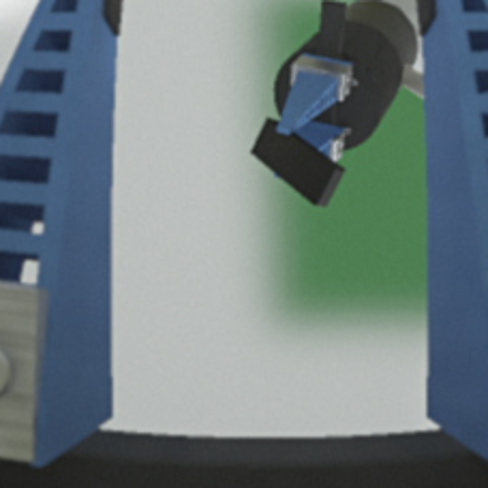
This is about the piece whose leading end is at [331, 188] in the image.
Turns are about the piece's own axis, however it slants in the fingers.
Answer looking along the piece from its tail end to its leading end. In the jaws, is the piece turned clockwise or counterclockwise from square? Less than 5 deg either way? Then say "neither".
Counterclockwise

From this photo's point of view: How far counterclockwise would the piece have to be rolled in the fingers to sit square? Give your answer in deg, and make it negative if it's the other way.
26

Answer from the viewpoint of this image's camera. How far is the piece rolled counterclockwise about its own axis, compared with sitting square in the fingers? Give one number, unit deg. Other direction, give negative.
-26

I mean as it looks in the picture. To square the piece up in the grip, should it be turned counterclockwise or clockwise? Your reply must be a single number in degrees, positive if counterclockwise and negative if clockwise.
26
